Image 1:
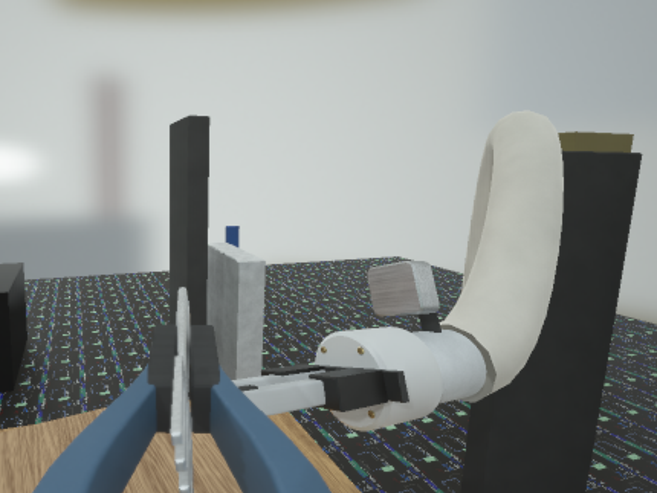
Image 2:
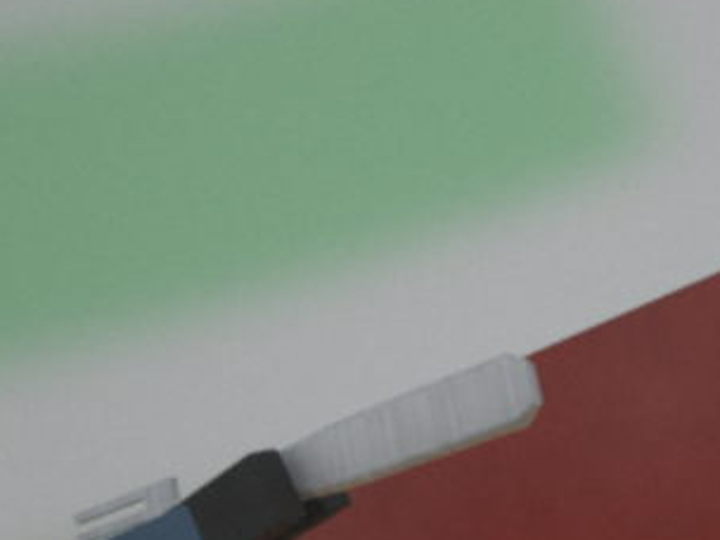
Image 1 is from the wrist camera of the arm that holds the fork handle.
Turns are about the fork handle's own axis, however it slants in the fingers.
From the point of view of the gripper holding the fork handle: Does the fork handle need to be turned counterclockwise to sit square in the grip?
no
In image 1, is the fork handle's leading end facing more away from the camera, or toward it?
away
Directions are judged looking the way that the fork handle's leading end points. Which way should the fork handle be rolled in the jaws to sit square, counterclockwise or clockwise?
clockwise
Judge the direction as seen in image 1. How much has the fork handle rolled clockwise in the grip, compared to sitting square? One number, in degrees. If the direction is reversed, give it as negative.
-9
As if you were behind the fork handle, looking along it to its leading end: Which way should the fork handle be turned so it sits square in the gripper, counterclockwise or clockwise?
clockwise
